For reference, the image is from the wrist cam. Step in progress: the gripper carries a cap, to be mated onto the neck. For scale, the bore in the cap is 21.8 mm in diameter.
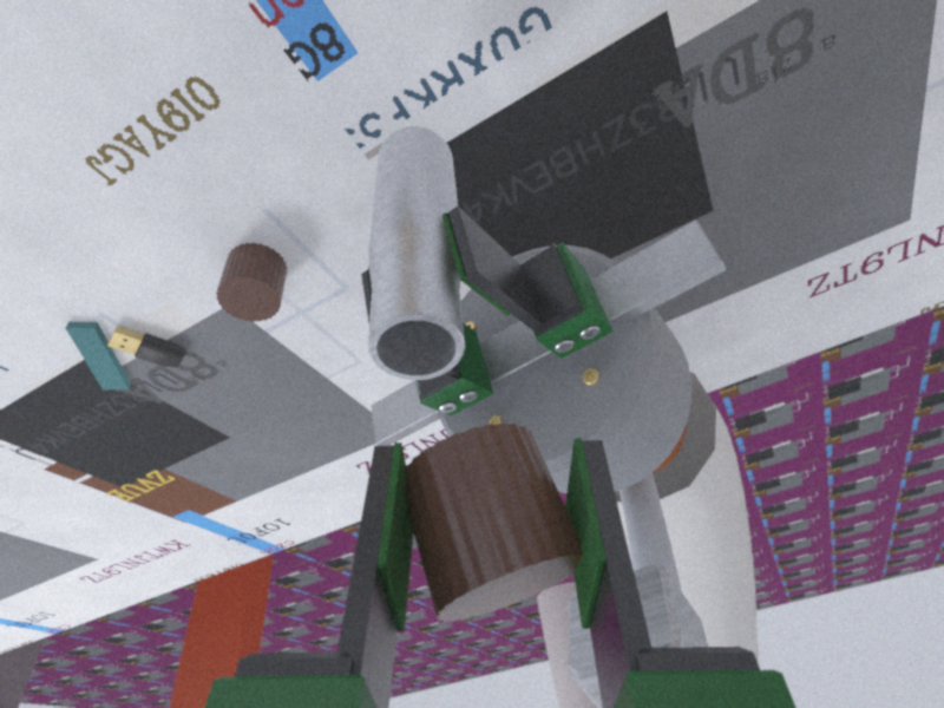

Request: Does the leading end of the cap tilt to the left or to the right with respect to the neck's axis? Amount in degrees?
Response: 15° left

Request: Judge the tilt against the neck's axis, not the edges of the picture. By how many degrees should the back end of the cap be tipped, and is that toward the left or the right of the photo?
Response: 15°, toward the left.

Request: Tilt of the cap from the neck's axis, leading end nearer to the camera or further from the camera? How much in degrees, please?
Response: 8° nearer

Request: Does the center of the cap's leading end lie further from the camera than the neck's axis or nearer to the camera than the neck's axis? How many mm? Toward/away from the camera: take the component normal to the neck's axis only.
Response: 2.9 mm further

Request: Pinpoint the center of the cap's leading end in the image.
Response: [468, 461]

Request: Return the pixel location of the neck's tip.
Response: [416, 349]

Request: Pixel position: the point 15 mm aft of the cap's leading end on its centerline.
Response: [497, 541]

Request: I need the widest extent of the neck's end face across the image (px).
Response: 93

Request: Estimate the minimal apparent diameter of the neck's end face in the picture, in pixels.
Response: 65

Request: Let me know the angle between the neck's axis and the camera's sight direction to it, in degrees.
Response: 45

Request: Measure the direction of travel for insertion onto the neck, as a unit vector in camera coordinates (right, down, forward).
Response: [-0.08, -0.72, 0.69]

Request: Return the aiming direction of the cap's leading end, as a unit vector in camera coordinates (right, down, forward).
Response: [-0.32, -0.77, 0.55]

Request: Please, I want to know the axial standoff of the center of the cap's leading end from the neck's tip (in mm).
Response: 26.2

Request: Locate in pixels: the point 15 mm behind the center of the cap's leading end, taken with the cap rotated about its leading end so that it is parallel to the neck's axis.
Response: [474, 541]

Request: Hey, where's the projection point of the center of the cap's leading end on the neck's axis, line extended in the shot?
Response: [417, 455]
